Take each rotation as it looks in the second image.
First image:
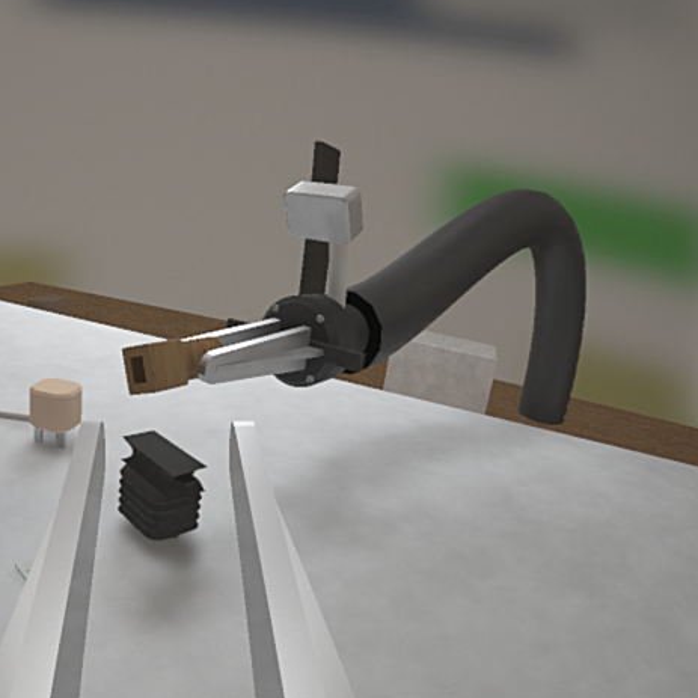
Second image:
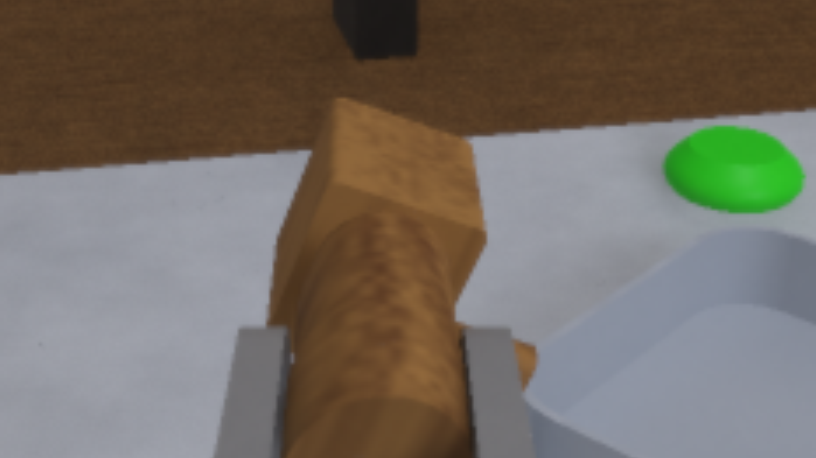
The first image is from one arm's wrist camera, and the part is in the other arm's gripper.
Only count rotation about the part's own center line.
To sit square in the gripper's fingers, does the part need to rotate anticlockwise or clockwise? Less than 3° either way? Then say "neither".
anticlockwise

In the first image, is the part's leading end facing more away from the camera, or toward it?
toward
